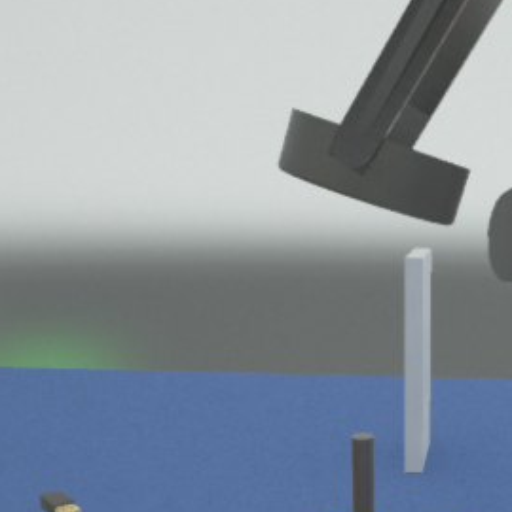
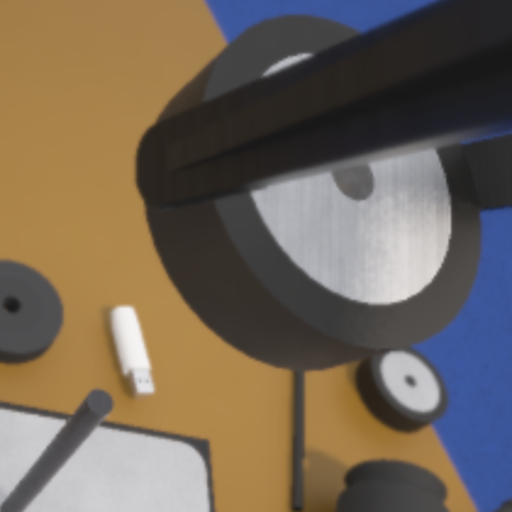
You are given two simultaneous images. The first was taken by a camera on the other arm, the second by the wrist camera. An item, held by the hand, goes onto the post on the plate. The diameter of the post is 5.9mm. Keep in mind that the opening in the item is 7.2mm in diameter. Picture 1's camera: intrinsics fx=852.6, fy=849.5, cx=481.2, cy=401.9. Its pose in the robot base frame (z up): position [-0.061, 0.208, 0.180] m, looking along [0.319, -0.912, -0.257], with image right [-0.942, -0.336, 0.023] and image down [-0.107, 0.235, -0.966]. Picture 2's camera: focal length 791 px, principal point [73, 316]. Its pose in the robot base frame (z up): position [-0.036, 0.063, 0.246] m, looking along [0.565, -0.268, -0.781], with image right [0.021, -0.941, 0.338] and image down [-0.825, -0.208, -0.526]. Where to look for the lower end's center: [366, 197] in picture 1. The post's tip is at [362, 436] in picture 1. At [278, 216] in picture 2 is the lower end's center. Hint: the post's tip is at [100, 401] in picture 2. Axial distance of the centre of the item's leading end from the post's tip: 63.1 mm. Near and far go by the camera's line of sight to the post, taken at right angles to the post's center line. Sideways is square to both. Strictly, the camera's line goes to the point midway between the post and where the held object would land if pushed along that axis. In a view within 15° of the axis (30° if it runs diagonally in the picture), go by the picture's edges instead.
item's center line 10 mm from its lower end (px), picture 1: [377, 158]
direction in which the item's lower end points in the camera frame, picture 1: [-0.32, 0.92, 0.24]
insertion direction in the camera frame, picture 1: [-0.02, 0.97, 0.26]
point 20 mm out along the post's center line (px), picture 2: [139, 354]
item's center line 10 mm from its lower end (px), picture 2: [326, 189]
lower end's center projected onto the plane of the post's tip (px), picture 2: [114, 406]
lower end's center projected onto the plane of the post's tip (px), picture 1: [369, 433]
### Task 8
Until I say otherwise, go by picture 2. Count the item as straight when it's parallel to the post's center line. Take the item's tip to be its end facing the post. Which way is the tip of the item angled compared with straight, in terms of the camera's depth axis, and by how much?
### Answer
Away from the camera, 10°
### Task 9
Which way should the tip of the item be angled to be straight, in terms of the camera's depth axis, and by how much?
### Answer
Toward the camera, 10°
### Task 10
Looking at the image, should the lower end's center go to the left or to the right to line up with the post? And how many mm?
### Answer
left, 2.8 mm
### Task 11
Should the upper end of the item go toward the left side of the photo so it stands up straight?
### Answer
Yes
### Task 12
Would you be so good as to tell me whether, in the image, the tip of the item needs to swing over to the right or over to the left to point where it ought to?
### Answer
It needs to swing 14° over to the right.
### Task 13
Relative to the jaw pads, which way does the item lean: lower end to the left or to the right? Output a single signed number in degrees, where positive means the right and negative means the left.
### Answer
0
